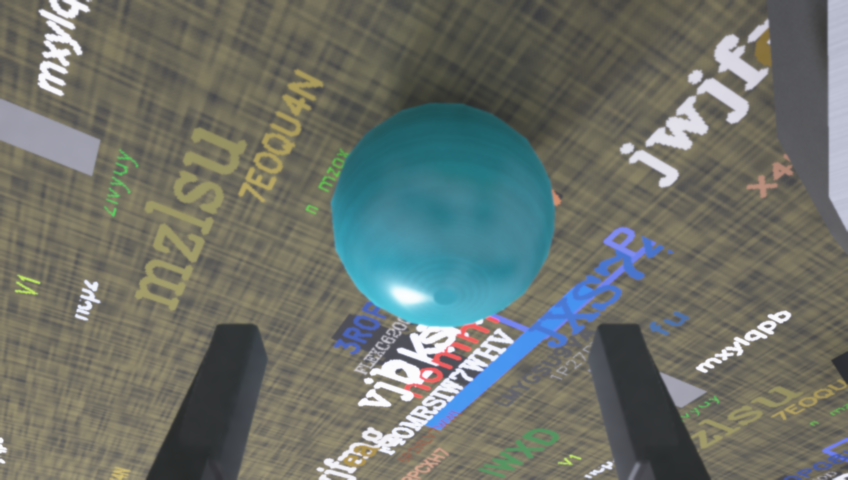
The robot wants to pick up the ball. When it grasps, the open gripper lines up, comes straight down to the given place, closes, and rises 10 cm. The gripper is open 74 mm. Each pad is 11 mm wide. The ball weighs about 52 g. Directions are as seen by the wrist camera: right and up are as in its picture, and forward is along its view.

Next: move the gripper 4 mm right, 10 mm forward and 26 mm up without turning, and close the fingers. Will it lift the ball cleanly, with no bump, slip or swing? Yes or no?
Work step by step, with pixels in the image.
Open fingertips: (292, 229) and (596, 228)
Their height above the table: 33 mm
Way in: clear.
The fingers overlap it by 22 mm from their tips.
Width at the pads: 52 mm
Once gripped, the pads press on it about 10° from head-on.
Weight: about 52 g
Center of mass: (442, 215), 1 mm horizontally from the middle of where it's gripped
The pads can hold that.
Answer: Yes

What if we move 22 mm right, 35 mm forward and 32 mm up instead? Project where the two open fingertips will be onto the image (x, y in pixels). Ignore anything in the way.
(374, 210) and (632, 209)

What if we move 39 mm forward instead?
(300, 318) and (552, 318)
